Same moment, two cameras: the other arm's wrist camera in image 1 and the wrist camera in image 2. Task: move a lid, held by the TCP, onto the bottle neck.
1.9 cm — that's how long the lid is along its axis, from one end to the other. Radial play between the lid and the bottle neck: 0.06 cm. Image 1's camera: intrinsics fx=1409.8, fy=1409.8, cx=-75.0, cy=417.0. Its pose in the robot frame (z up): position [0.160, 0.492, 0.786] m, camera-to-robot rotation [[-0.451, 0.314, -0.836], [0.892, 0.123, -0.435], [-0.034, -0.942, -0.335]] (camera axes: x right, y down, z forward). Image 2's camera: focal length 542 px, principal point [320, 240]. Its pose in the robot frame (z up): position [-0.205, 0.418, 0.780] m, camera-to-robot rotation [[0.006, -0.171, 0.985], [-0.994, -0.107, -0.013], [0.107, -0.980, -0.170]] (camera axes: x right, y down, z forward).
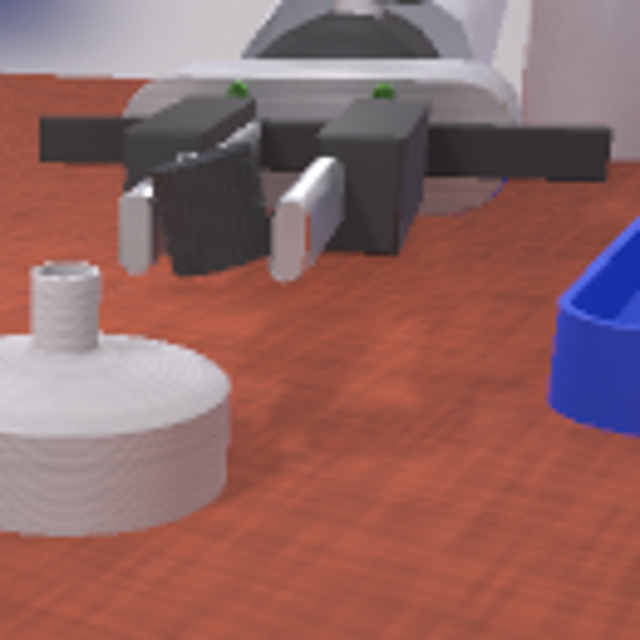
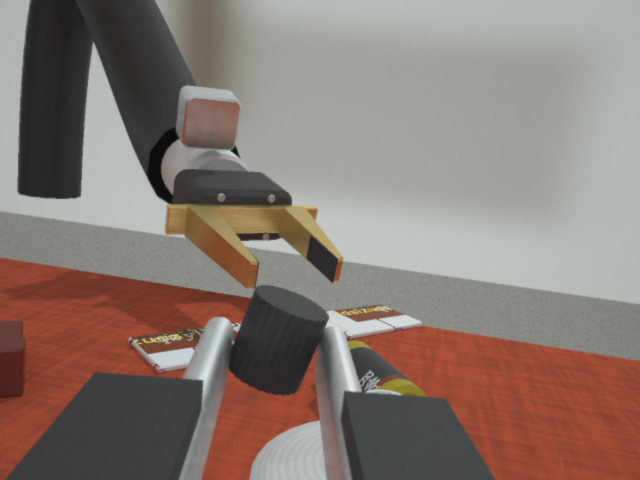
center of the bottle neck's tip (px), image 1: [65, 270]
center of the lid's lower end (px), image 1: [225, 261]
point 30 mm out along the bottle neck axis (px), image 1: [65, 108]
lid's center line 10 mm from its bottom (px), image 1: [211, 207]
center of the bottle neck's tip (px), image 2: [386, 401]
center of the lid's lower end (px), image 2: [263, 373]
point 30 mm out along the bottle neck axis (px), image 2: [403, 281]
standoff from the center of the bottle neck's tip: 3.9 mm
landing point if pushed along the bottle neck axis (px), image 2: [261, 388]
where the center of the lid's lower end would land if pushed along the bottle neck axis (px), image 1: [224, 282]

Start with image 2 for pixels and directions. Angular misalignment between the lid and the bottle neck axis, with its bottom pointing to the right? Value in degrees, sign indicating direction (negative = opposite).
-16

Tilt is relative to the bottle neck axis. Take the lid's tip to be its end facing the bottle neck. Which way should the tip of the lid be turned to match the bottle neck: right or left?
Right

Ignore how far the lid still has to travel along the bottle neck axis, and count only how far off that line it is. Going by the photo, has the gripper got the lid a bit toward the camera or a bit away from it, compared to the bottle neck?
A bit toward the camera, 2.0 mm.

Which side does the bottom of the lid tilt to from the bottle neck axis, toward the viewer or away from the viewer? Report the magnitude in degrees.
toward, 2°

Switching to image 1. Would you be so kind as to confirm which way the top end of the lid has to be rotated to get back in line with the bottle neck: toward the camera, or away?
Toward

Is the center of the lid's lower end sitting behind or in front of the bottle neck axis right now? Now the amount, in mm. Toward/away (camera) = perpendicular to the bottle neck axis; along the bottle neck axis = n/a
in front, 9.3 mm

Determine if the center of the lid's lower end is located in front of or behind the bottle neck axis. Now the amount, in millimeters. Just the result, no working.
in front, 9.3 mm
